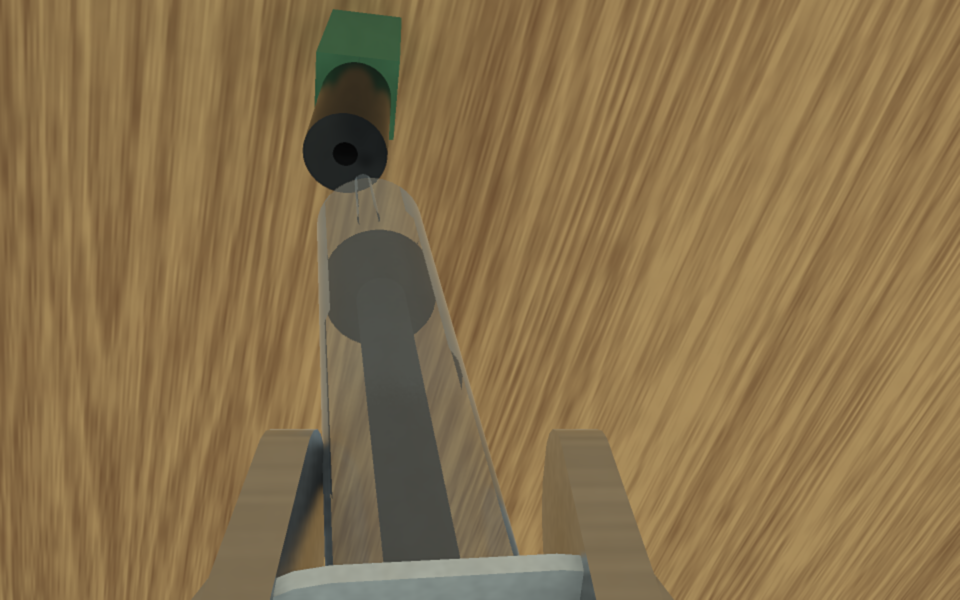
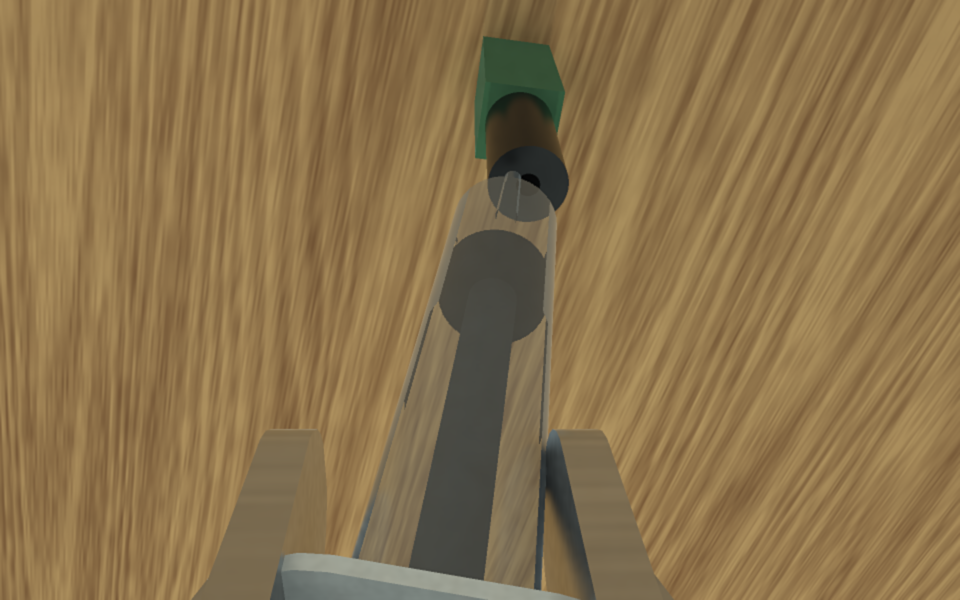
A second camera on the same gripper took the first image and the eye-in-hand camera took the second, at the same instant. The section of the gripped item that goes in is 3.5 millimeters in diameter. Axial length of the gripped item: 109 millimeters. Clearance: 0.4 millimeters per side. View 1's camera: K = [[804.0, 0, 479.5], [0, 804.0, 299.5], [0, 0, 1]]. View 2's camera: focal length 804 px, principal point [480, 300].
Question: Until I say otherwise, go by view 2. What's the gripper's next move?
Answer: Tilt the gripped item's back end 6° right, pivoting on its tip. Move the gripped item 2.5 mm right and 3.7 mm away from the camera. Then push it straight in.
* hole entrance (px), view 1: [345, 154]
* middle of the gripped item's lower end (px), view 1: [362, 181]
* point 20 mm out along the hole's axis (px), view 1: [336, 200]
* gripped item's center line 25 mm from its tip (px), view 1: [372, 246]
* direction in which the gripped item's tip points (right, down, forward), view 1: [-0.18, -0.50, 0.85]
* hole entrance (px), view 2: [528, 184]
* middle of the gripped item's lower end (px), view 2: [512, 178]
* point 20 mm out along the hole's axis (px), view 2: [535, 233]
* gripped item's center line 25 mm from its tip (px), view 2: [501, 244]
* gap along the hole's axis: 5.0 mm
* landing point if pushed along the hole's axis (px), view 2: [511, 167]
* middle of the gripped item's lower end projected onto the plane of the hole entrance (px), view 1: [364, 171]
